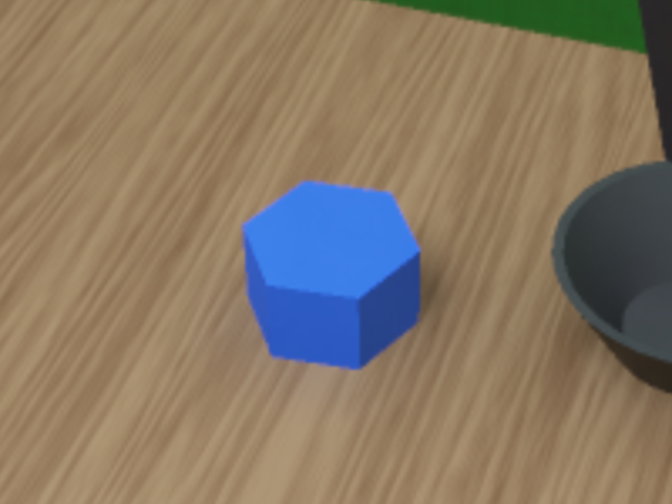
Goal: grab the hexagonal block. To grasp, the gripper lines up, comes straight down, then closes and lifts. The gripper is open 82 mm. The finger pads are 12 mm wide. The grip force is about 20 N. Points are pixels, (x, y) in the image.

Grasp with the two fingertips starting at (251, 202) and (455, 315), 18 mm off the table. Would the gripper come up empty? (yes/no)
no
